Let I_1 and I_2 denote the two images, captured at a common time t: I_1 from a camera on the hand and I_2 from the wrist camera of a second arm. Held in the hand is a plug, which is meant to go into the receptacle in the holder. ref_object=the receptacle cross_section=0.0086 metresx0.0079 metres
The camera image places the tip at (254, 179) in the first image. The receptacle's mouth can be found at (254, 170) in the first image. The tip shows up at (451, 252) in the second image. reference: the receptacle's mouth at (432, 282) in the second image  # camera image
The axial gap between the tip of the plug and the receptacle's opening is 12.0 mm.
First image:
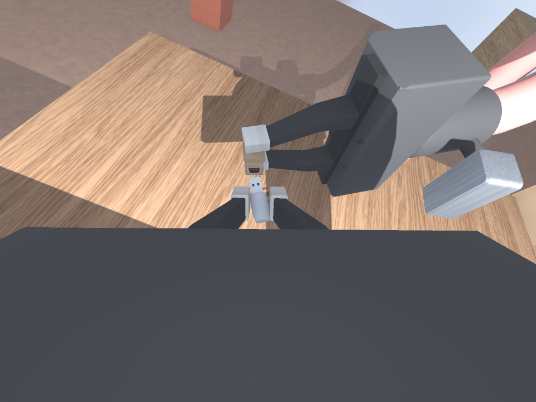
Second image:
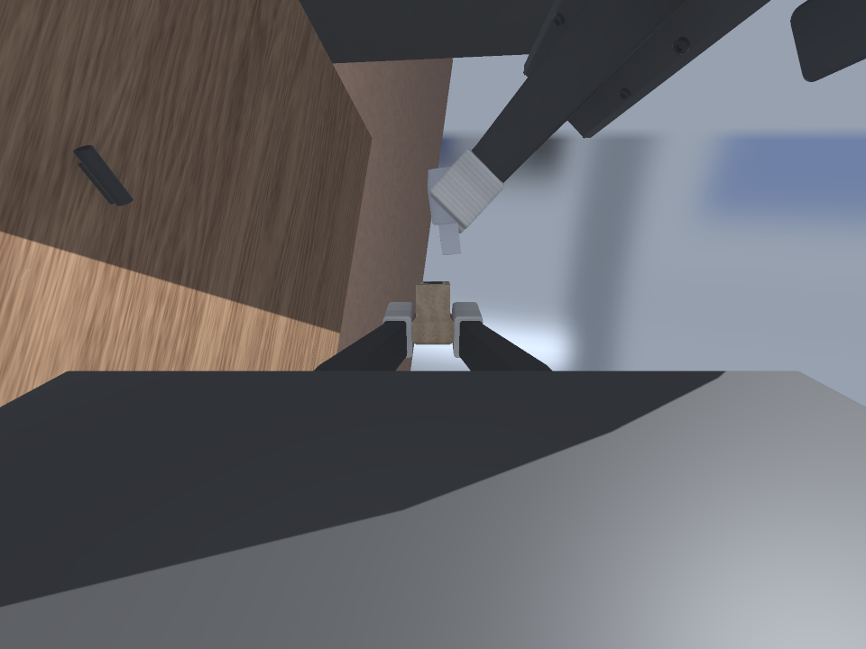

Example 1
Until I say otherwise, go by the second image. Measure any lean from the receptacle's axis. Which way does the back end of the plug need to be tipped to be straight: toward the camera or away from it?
The back end needs to be tipped away from the camera.

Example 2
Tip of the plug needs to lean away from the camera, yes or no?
No

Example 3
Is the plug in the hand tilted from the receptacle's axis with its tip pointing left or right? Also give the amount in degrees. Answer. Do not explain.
Right, 7°

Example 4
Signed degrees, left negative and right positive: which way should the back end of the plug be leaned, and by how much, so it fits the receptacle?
+7°

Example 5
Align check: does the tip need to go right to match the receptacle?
No

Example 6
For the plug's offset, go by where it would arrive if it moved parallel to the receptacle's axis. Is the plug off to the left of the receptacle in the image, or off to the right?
It's off to the right.

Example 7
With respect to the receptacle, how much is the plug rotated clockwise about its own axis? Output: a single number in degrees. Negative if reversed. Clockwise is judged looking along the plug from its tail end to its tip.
0

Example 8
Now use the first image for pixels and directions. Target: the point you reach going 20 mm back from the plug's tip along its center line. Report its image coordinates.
(259, 205)

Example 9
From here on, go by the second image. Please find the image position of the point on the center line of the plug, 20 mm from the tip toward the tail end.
(445, 200)

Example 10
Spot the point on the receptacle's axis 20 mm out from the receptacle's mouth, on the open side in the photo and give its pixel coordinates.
(432, 232)

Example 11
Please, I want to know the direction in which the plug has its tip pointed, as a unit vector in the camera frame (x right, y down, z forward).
[0.13, 0.92, 0.38]

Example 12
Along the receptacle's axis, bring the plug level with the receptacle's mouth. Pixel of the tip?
(450, 282)

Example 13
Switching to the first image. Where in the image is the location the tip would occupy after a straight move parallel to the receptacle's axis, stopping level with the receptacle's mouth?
(254, 165)
